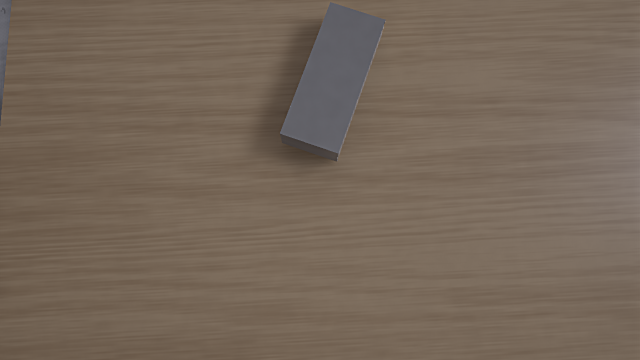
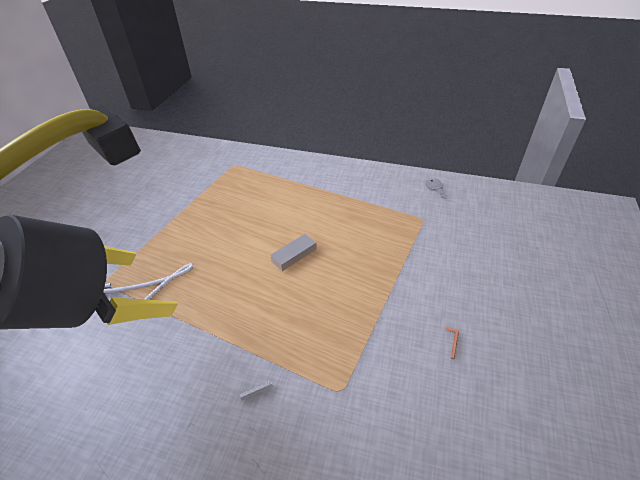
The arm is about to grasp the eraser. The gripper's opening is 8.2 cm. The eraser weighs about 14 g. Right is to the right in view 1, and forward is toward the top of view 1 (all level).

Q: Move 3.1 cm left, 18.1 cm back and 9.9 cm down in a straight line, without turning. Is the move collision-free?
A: No
